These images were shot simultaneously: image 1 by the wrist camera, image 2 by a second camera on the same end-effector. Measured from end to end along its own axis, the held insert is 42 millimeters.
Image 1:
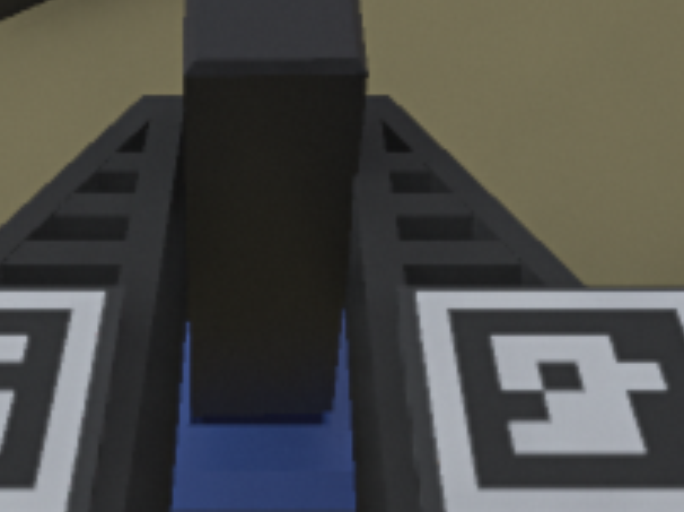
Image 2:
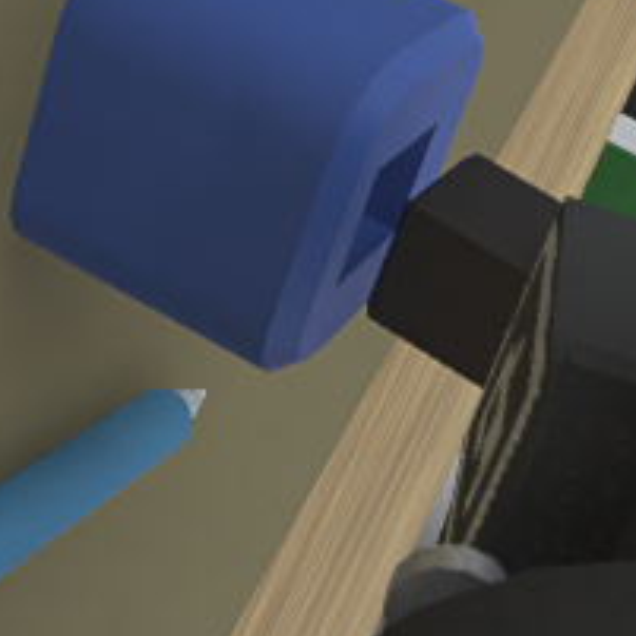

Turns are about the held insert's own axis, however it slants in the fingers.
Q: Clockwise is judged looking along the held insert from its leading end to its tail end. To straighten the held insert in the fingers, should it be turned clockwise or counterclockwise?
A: counterclockwise
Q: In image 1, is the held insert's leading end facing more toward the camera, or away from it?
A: away
